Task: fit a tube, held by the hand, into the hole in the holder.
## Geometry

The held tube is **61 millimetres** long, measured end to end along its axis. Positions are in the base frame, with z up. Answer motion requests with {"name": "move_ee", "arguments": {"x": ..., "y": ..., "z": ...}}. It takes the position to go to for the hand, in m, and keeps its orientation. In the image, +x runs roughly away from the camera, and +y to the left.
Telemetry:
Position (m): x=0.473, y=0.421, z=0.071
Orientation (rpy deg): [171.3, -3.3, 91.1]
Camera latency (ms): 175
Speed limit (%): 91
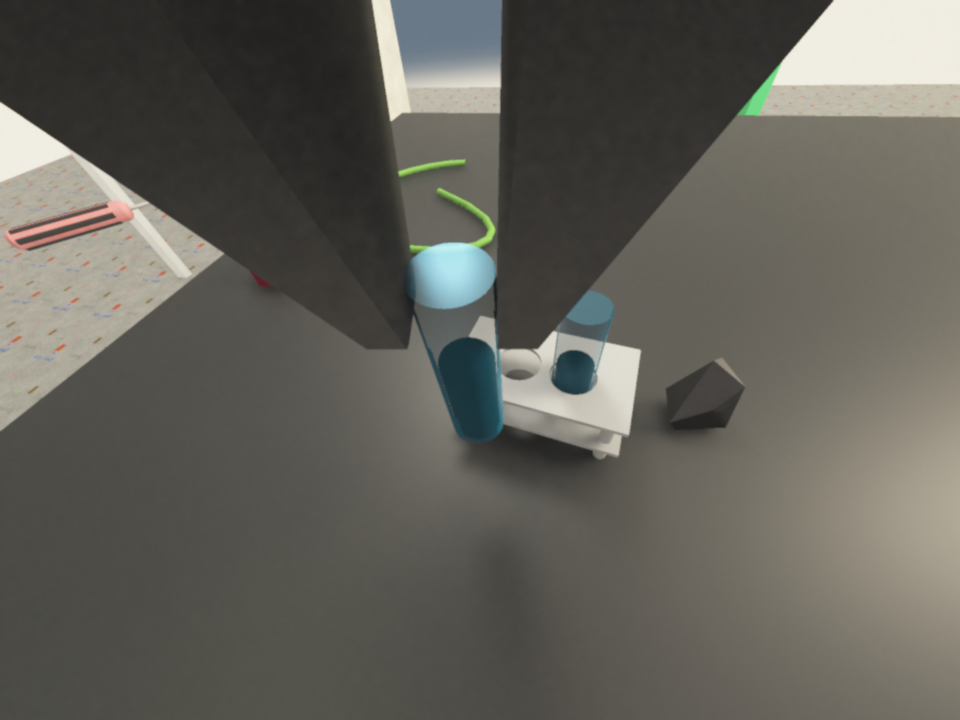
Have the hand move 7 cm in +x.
{"name": "move_ee", "arguments": {"x": 0.543, "y": 0.421, "z": 0.071}}
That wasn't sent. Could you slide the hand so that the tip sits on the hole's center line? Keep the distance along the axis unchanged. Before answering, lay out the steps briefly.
Now at x=0.473, y=0.421, z=0.071
Move by x=0.032, y=-0.014, z=0.000
x: 0.473 + 0.032 = 0.505
y: 0.421 - 0.014 = 0.407
z: 0.071 + 0.000 = 0.071
=> {"name": "move_ee", "arguments": {"x": 0.505, "y": 0.407, "z": 0.071}}
